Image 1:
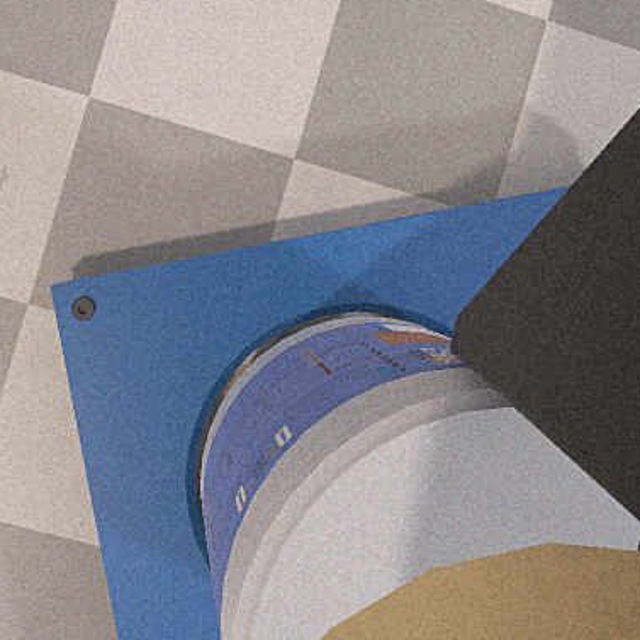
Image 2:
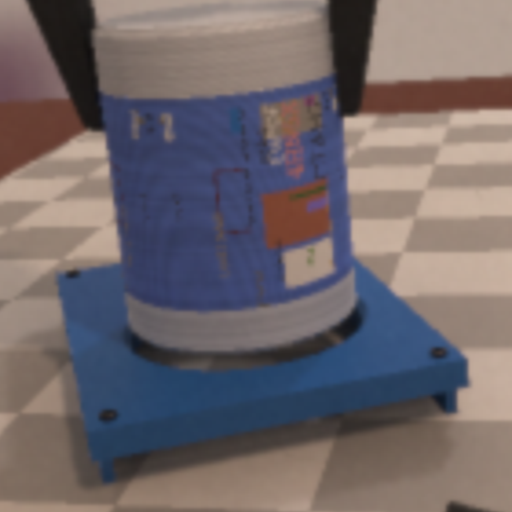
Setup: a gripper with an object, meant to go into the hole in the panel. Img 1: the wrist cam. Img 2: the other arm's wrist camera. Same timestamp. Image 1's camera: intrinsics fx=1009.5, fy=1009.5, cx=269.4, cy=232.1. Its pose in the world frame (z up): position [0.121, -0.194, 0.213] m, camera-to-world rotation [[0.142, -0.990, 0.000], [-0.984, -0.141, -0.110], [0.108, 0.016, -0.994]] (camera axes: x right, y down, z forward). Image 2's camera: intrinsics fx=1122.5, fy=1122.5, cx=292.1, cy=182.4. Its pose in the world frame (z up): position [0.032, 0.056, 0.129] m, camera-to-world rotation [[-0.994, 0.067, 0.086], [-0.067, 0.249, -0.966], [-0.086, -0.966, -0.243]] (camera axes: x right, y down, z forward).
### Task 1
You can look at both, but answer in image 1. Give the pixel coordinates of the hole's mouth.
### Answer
x=359, y=476

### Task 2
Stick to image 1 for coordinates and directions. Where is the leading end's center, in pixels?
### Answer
x=362, y=477

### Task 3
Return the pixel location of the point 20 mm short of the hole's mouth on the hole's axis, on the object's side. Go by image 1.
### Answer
x=381, y=504

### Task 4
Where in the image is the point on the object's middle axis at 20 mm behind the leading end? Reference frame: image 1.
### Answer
x=384, y=506

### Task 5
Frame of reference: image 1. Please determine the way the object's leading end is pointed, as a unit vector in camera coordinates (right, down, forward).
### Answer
[-0.11, -0.02, 0.99]

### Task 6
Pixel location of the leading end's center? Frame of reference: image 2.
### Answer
x=243, y=312

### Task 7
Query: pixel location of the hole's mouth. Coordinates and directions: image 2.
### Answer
x=245, y=319

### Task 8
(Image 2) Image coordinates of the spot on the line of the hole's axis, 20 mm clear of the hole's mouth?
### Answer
x=238, y=252

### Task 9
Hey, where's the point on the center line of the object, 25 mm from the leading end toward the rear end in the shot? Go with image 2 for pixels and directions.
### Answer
x=234, y=227

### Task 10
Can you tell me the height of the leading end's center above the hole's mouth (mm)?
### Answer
2.2

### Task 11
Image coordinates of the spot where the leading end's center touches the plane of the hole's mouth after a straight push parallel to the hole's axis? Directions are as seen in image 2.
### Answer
x=244, y=319

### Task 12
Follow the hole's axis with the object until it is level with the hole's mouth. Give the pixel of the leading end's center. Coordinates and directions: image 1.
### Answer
x=360, y=474

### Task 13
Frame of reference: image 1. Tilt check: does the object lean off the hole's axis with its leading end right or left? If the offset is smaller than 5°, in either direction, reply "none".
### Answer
none

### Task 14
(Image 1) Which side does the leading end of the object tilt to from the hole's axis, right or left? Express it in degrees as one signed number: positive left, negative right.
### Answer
0
